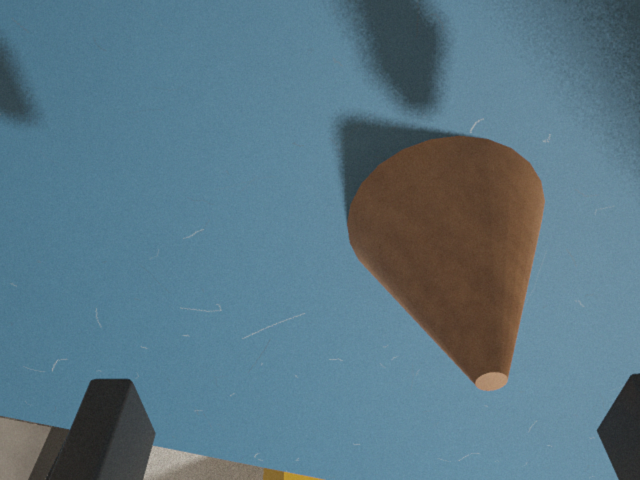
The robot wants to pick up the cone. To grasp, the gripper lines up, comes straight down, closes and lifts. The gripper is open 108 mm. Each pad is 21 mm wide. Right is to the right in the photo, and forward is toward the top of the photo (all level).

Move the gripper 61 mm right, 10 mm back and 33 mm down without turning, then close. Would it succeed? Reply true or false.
true
